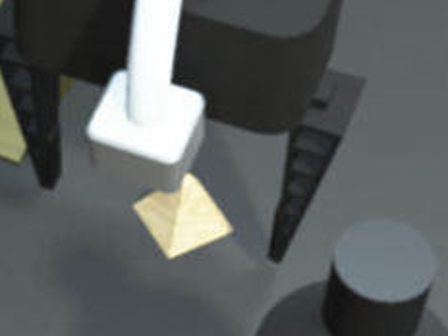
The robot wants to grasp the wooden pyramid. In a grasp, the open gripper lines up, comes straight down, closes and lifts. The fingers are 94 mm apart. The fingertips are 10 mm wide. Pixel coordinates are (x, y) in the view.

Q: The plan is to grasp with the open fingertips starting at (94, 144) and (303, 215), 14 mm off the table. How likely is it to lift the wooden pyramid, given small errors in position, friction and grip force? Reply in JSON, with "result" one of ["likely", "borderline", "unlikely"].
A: {"result": "unlikely"}
